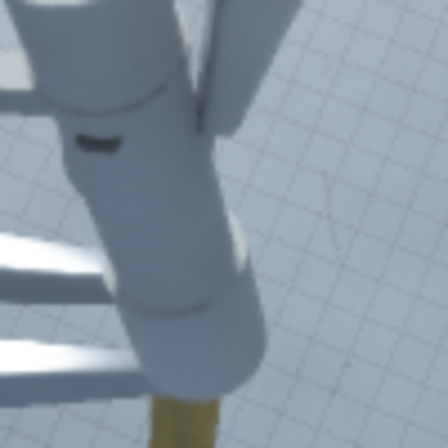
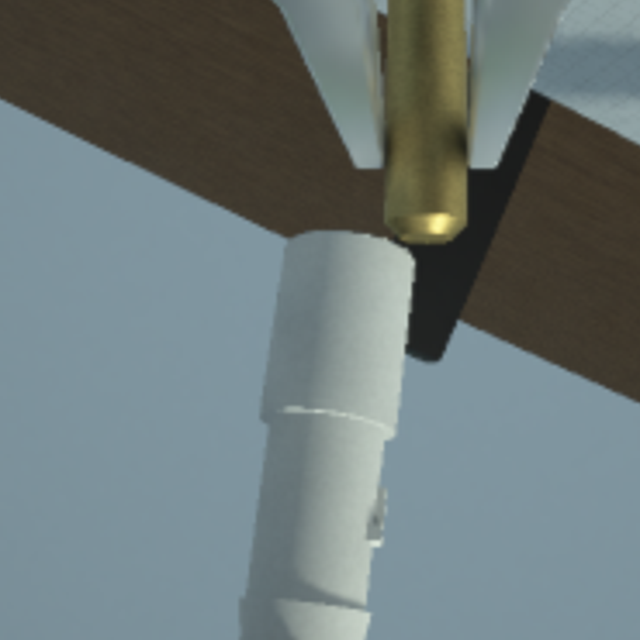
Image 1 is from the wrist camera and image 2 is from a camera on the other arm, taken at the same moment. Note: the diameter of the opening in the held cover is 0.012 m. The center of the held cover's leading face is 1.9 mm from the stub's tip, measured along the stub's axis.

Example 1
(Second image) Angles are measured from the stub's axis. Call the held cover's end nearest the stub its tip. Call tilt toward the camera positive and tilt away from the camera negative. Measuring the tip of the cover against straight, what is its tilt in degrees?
-10.2°
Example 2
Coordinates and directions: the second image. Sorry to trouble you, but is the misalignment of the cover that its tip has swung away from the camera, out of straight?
Yes
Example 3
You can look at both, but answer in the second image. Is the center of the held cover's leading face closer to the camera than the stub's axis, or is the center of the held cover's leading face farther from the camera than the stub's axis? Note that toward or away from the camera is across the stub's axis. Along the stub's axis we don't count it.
Farther
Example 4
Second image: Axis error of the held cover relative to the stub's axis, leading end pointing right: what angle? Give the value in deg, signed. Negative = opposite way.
6.0
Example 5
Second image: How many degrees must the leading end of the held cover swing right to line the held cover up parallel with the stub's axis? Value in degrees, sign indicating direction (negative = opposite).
-6.0
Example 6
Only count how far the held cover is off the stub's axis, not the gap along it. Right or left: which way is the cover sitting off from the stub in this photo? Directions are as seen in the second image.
left
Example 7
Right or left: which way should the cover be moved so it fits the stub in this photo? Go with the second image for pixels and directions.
right
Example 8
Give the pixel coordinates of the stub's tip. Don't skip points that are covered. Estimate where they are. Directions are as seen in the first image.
(196, 283)
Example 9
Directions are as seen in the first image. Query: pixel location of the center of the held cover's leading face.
(201, 342)
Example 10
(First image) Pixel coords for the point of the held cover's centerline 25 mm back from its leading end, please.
(171, 249)
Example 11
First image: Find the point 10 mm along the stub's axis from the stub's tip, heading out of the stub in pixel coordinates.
(199, 242)
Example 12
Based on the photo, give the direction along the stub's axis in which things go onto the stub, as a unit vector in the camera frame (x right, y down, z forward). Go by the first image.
[-0.02, 0.60, 0.80]
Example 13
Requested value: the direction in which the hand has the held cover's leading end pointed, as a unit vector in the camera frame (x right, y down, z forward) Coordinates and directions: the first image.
[0.17, 0.53, 0.83]
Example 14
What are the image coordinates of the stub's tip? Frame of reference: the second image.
(426, 238)
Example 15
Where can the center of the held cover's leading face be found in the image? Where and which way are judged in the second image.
(349, 255)
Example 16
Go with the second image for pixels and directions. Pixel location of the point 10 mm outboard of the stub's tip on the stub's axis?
(426, 312)
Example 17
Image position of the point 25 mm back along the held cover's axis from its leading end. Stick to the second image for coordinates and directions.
(326, 434)
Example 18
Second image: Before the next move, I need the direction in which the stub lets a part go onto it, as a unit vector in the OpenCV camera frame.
[0.00, -0.97, 0.25]
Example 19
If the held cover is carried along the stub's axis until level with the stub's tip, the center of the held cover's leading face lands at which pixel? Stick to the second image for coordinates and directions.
(349, 241)
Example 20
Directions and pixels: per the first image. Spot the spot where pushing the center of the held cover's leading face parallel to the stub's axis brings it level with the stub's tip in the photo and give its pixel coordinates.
(201, 349)
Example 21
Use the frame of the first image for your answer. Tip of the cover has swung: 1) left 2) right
2
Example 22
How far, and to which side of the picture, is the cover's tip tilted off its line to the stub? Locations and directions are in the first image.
10.7° to the right
